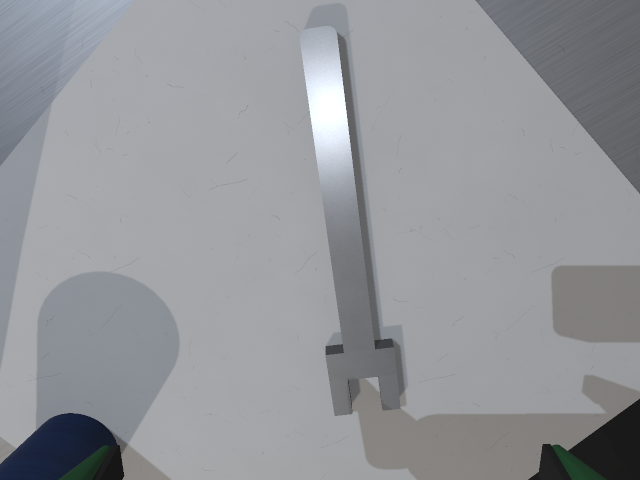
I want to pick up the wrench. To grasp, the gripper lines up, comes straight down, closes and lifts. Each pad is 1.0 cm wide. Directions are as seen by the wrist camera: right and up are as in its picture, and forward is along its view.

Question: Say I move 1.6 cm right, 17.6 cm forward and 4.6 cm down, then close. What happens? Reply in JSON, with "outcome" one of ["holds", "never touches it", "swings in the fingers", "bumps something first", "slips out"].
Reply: {"outcome": "slips out"}

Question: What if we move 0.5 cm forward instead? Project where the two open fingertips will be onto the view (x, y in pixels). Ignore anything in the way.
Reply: [129, 451] and [532, 450]

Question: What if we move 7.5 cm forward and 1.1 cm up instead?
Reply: [191, 356] and [462, 355]
